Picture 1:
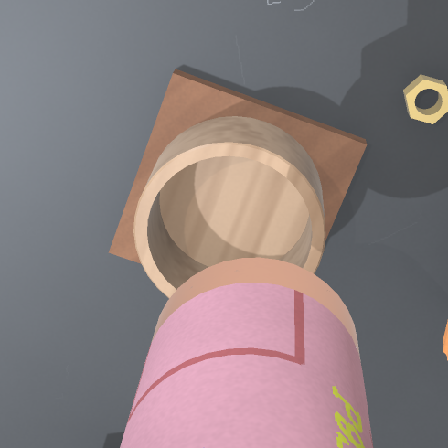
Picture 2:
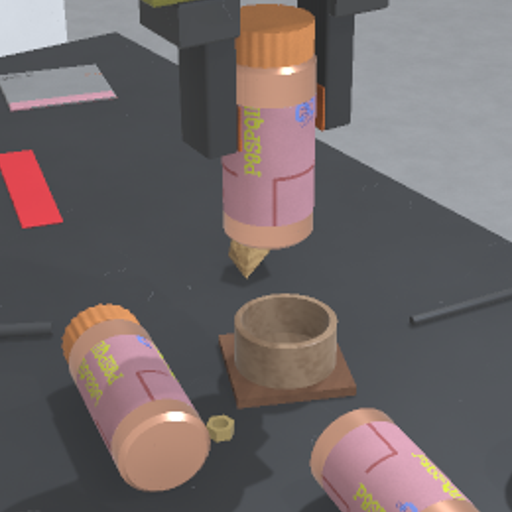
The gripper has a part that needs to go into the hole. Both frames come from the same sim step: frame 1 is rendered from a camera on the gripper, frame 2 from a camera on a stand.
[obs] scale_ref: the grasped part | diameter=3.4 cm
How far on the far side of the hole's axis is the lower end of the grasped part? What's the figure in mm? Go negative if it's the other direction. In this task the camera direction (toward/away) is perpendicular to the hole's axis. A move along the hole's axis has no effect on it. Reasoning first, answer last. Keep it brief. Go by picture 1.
Picture 1: leading end at (256, 344), hole at (229, 234)
Picture 2: leading end at (268, 230), hole at (285, 319)
Let g be the gap along the axis, d the offset away from picture 1's camera, and s the offset to the right in picture 1
s ≈ 7.5 mm
In picture 1 it looks 17.4 mm out along the axis: 0.42 g + 0.91 d - 0.04 s = 17.4
In picture 2 it looks 33.8 mm out along the axis: 0.85 g + 0.48 d - 0.23 s = 33.8
Solving: g = 41.7 mm, d = 0.2 mm
Final answer: 0.2
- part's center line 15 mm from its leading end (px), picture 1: (252, 398)
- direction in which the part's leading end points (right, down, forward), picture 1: [0.00, -0.26, 0.97]
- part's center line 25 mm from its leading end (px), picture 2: (268, 170)
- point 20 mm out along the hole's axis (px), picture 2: (285, 276)
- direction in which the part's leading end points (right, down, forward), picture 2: [-0.01, 0.83, 0.55]
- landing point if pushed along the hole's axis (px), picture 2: (268, 323)
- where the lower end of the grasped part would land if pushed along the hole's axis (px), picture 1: (263, 238)
